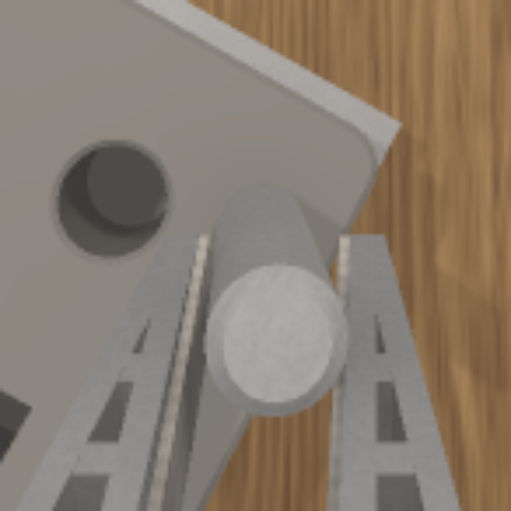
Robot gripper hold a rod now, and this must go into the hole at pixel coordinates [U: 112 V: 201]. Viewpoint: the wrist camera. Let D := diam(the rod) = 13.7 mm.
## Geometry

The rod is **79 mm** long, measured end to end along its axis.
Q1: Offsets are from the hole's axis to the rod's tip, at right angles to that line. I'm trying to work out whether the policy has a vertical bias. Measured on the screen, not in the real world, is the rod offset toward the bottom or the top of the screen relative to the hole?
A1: Bottom
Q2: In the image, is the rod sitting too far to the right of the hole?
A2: Yes
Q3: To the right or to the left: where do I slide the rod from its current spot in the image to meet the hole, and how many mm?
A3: To the left, 23.9 mm
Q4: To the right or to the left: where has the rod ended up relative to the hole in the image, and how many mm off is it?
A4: To the right, 23.9 mm
